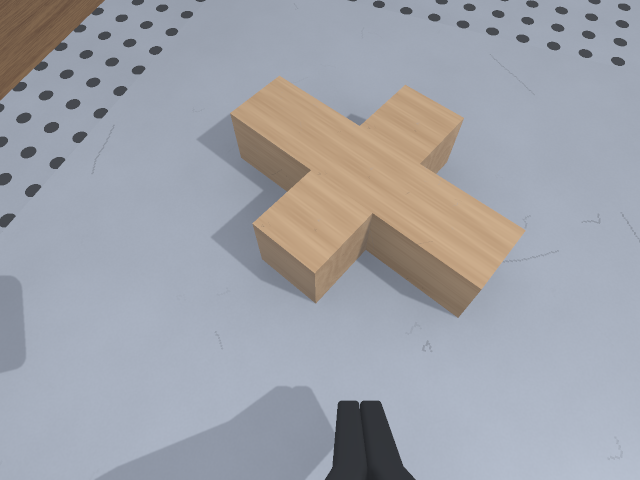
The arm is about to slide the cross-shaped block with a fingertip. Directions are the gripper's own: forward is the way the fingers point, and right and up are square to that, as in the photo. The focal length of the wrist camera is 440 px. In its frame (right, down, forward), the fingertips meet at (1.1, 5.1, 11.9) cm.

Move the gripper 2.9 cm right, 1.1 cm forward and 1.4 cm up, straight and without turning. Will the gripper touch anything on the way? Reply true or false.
false

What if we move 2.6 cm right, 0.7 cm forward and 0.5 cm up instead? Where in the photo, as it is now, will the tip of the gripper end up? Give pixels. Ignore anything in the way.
(450, 396)

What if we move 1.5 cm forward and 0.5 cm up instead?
(355, 380)
